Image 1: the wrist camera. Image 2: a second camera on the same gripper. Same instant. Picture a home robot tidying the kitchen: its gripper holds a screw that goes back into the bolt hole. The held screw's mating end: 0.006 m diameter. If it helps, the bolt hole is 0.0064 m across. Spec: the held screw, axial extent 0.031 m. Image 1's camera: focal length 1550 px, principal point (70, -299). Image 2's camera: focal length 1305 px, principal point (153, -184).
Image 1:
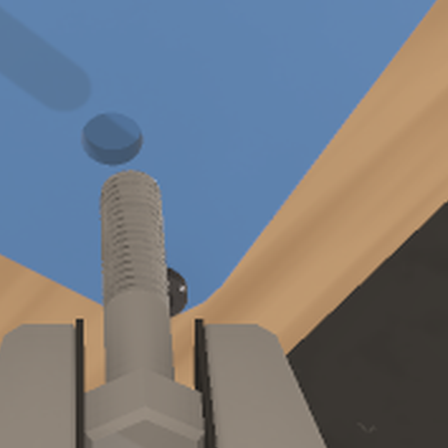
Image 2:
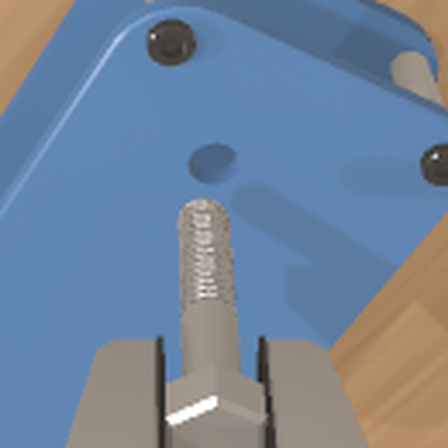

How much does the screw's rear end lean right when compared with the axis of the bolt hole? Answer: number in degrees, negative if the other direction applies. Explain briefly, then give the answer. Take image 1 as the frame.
Leading end at (130, 192)
20 mm back along its center line: (138, 351)
If it were straight, that would be at (128, 340)
The difference has a component of 10.2 px right
At about 11.77 px/mm, that's 10.2 / 11.77 = 0.9 mm
Its rear end leans asin(0.9 / 20) = 3° that way, so its leading end points left
=> 3

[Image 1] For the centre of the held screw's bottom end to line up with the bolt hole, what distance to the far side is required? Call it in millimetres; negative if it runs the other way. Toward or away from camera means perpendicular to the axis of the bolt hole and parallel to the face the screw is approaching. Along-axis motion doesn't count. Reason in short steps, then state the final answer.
Image 1: leading end at (130, 192), bolt hole at (111, 139)
Image 2: leading end at (203, 217), bolt hole at (214, 164)
Let g be the gap along the axis, d the offset away from image 1's camera, and s the offset to the right in image 1
s ≈ 2.0 mm
In image 1 it looks 4.9 mm out along the axis: 0.57 g + 0.82 d - 0.01 s = 4.9
In image 2 it looks 5.8 mm out along the axis: 0.66 g - 0.75 d - 0.09 s = 5.8
Solving: g = 8.9 mm, d = -0.2 mm
=> 0.2

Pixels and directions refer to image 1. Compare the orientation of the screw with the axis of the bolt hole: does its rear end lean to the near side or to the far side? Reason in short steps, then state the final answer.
Leading end at (130, 192)
20 mm back along its center line: (138, 351)
If it were straight, that would be at (128, 340)
The difference has a component of 11.5 px to the far side
At about 9.51 px/mm, that's 11.5 / 9.51 = 1.2 mm
Its rear end leans asin(1.2 / 20) = 3° that way, so its leading end points to the near side
=> far side
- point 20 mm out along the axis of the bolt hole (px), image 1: (107, 270)
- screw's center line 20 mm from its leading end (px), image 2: (210, 350)
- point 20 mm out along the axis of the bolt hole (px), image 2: (229, 290)
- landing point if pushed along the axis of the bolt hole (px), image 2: (198, 165)
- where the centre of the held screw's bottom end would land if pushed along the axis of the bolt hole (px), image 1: (130, 138)

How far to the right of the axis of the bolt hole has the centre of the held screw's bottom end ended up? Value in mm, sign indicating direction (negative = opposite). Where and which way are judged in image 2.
-2.0

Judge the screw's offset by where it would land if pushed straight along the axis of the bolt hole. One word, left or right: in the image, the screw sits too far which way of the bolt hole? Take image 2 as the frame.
left

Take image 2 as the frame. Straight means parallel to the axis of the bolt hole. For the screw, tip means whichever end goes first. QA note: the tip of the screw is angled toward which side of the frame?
Right
